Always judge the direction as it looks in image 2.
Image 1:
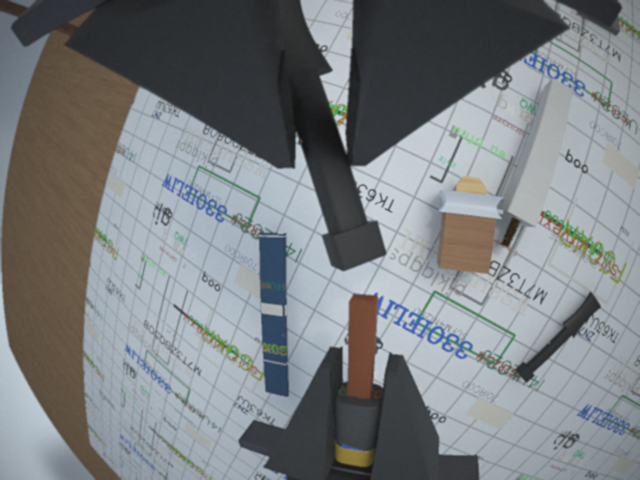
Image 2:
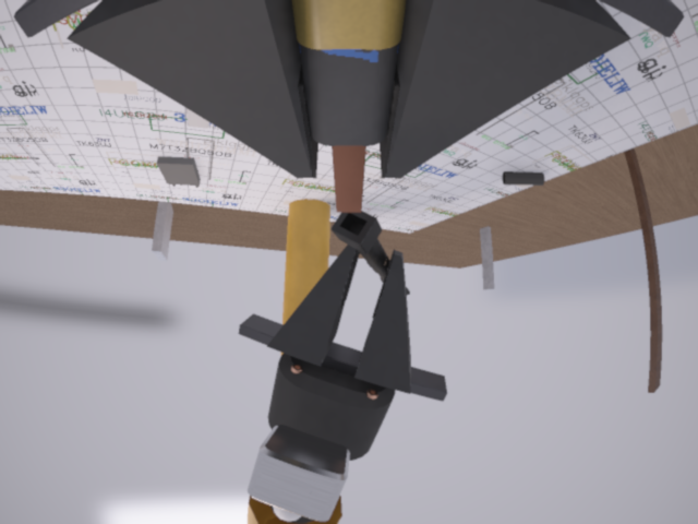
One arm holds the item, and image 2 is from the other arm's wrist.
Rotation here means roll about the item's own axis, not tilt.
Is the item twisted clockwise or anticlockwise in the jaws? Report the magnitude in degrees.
15° clockwise
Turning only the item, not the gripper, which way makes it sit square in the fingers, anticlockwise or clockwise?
Anticlockwise
